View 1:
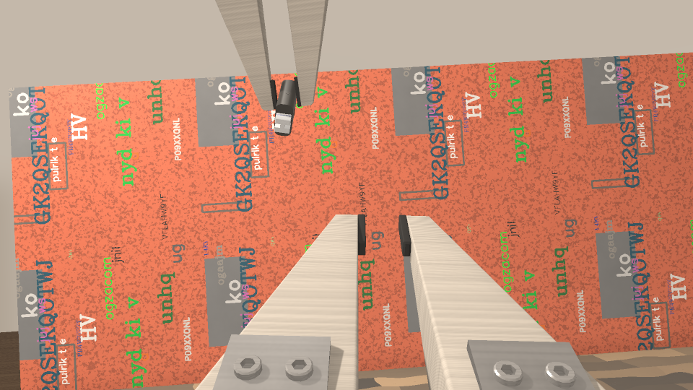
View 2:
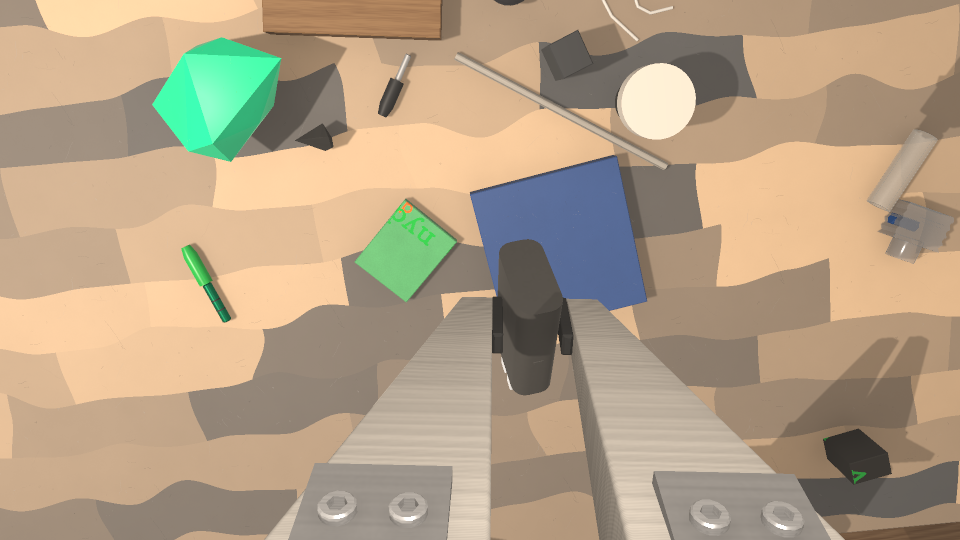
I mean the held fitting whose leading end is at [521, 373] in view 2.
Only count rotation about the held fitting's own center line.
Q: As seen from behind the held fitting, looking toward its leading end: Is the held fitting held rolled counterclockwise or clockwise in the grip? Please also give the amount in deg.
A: 15.5° counterclockwise
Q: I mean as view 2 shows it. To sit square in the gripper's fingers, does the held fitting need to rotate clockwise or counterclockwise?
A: clockwise
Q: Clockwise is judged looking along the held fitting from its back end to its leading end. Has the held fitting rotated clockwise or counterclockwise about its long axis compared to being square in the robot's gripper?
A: counterclockwise
